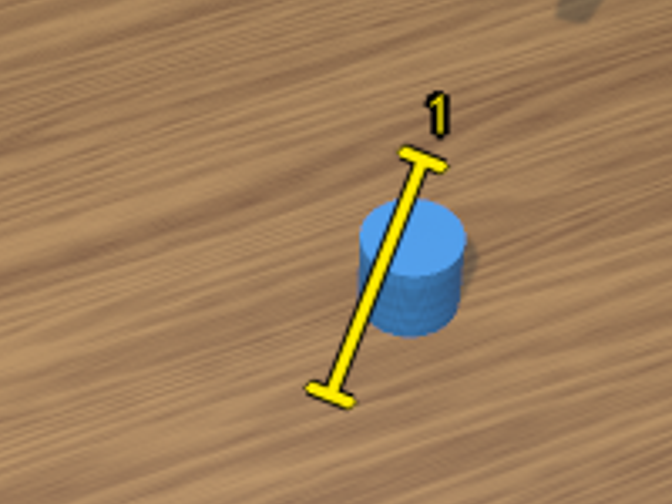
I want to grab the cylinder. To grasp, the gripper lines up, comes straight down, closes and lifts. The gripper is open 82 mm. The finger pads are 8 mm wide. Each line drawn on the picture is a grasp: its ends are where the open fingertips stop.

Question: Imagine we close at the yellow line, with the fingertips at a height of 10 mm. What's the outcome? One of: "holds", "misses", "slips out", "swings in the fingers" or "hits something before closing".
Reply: holds
